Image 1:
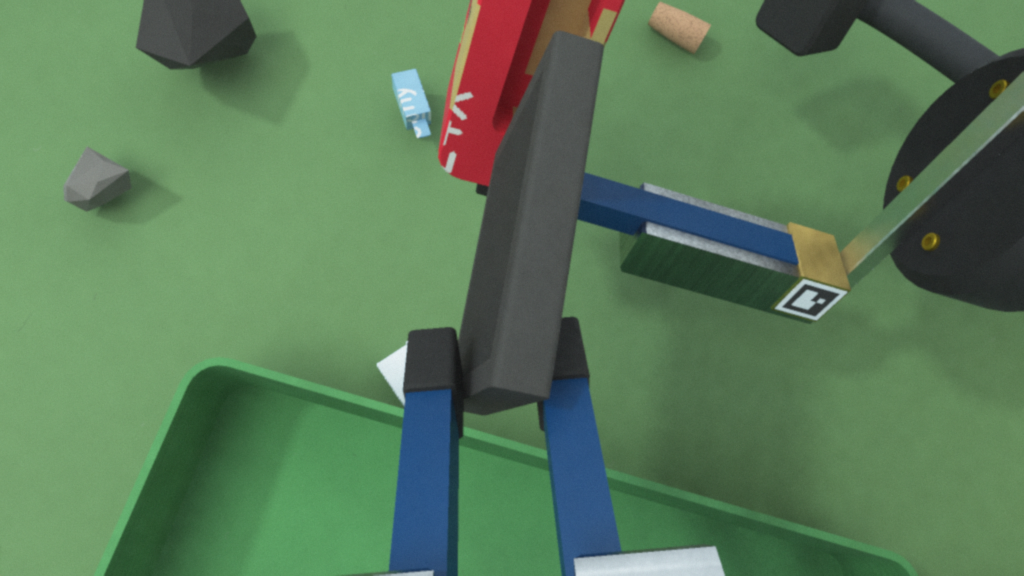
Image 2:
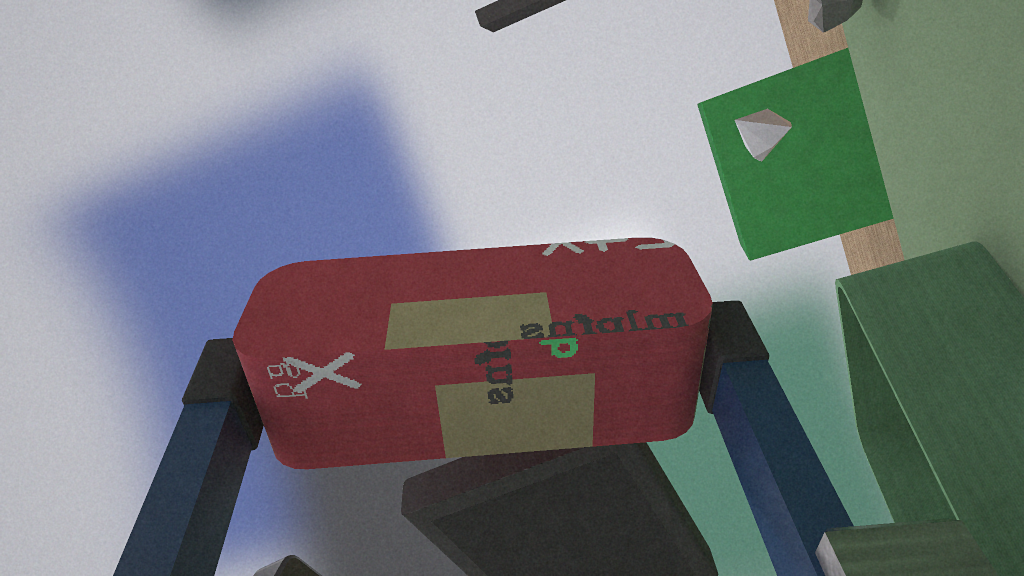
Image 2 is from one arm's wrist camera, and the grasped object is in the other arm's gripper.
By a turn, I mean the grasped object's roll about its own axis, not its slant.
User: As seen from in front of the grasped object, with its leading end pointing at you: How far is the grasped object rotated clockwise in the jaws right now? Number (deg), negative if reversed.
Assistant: -15
